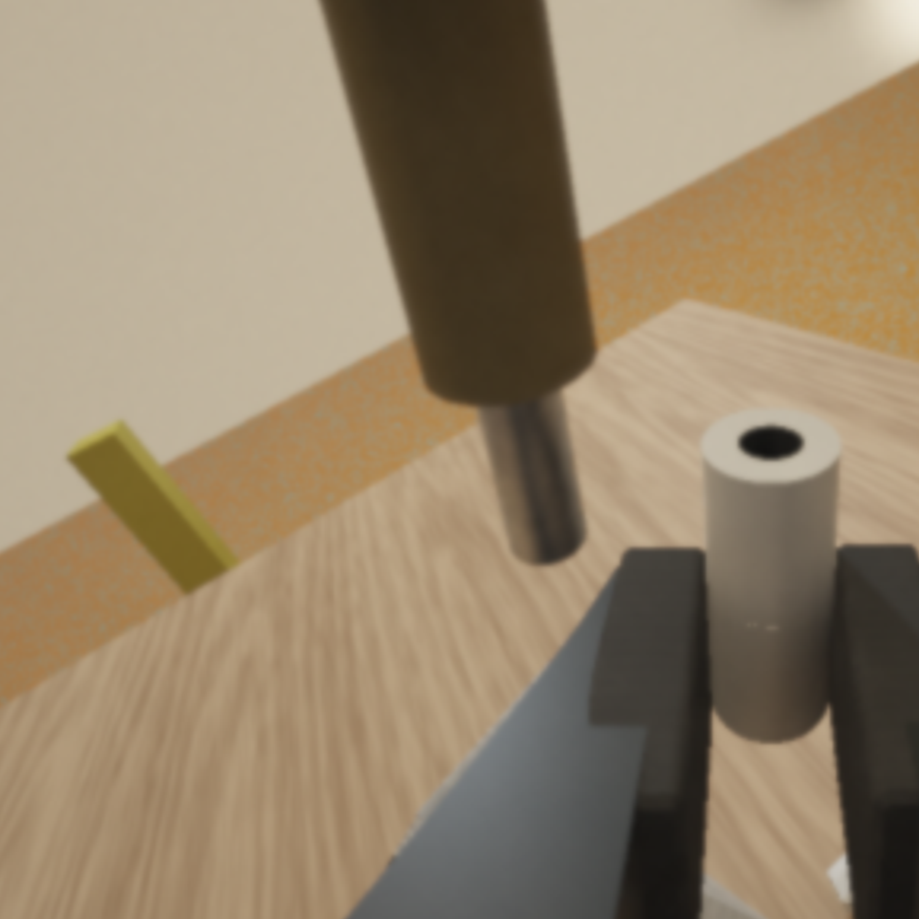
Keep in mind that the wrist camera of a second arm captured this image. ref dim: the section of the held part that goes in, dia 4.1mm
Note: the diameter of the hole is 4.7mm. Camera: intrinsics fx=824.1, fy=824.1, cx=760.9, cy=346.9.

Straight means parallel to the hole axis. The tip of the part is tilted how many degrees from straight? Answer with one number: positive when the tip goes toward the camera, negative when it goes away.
-4.2°

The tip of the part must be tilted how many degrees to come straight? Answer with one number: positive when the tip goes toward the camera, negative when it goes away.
+4.2°

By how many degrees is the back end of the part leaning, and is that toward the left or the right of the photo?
2.0°, toward the left.

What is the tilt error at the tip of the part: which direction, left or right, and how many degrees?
Right, 2.0°

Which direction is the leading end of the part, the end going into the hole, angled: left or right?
right

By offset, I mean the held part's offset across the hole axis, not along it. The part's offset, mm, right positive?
-13.6 mm

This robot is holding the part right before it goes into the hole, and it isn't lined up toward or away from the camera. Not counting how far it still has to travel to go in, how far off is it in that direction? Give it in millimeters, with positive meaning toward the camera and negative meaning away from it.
+11.7 mm

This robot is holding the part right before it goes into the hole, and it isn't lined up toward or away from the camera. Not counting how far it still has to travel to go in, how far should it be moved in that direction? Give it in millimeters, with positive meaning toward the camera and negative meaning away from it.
-11.7 mm

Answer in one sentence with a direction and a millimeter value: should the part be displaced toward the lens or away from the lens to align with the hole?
It should be displaced 11.7 mm away from the lens.
